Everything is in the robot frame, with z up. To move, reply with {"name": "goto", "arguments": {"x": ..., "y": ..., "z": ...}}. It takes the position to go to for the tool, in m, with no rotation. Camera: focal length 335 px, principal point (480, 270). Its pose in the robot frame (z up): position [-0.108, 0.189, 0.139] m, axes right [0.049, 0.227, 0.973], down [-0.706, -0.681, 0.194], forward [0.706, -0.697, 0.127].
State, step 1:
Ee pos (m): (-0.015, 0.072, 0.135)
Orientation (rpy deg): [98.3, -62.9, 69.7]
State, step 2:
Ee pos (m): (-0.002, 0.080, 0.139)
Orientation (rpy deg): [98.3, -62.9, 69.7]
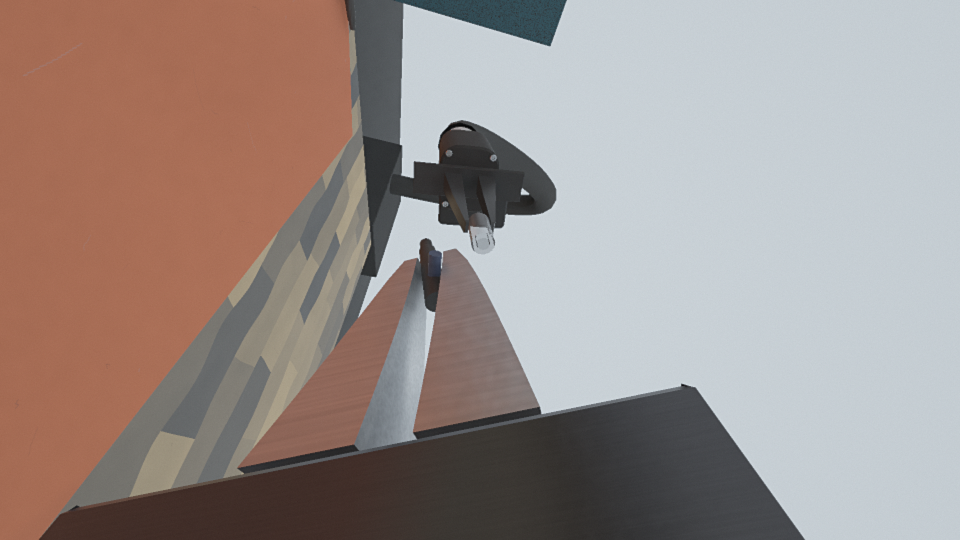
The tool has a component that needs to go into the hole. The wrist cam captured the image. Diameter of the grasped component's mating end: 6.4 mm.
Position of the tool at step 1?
(-0.015, 0.072, 0.135)
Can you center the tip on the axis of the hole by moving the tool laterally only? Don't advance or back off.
{"name": "goto", "arguments": {"x": 0.002, "y": 0.082, "z": 0.169}}
